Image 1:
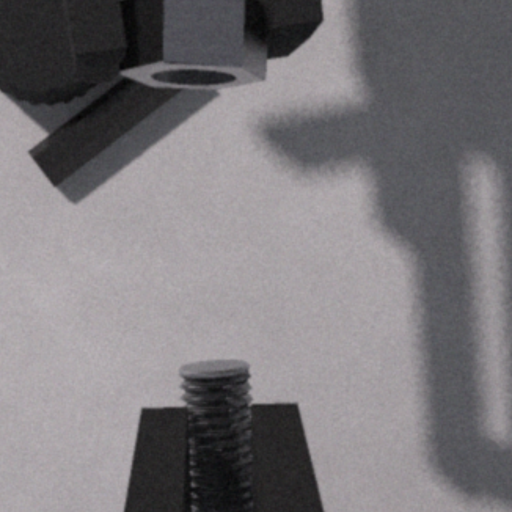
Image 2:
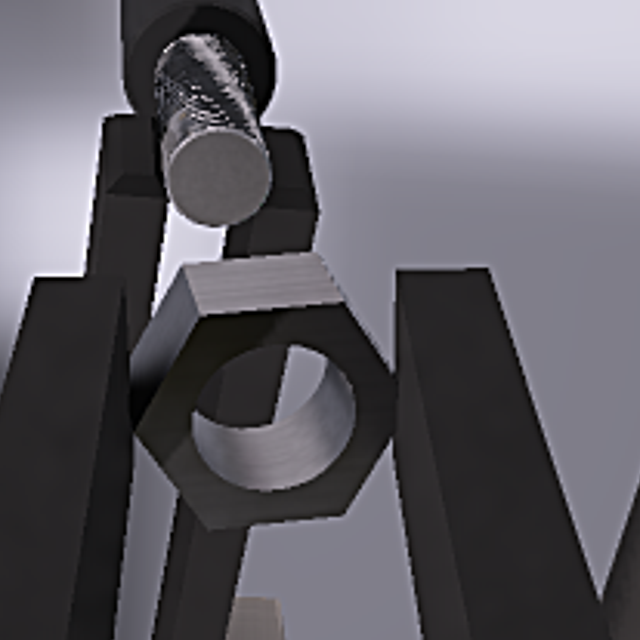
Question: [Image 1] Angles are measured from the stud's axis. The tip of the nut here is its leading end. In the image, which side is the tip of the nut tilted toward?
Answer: Left
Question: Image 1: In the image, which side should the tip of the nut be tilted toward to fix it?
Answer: Right
